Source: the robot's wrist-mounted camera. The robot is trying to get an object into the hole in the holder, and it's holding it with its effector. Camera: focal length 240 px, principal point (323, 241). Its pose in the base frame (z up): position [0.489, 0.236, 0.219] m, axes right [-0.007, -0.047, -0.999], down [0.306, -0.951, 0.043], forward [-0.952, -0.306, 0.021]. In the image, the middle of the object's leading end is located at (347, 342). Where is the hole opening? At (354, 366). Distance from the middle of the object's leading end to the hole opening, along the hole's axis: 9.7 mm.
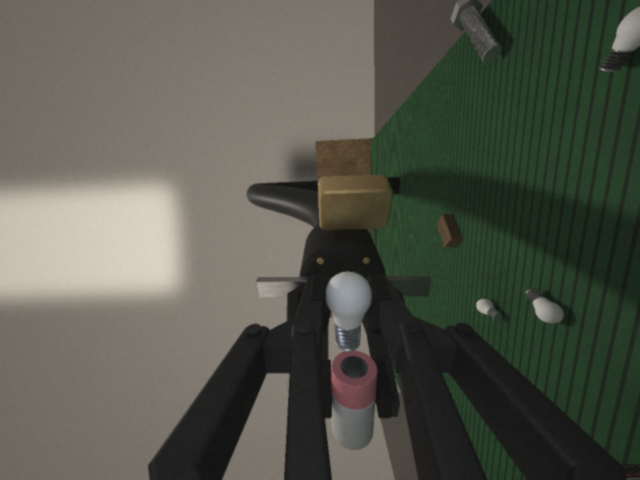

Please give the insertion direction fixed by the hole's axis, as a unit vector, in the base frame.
[0.00, -1.00, 0.03]

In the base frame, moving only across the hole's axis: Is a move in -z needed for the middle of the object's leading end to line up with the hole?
Yes

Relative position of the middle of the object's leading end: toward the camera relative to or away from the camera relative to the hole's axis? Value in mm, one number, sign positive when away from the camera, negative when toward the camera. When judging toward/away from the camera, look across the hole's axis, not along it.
4

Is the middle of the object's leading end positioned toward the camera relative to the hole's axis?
No

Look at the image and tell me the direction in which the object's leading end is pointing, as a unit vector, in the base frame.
[0.00, -1.00, 0.03]

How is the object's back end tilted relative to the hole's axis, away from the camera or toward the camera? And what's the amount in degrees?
0 degrees

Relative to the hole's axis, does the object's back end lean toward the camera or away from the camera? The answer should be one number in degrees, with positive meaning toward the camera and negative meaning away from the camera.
0

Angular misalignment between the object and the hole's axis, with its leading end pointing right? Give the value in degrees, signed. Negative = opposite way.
0
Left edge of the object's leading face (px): (335, 341)
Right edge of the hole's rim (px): (368, 367)
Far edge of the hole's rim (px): (354, 356)
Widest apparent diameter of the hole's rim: 28 px
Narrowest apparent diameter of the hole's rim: 22 px
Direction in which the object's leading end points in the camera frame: [0.02, 0.95, 0.31]
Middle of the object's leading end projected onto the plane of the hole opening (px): (347, 359)
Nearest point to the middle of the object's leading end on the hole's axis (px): (354, 349)
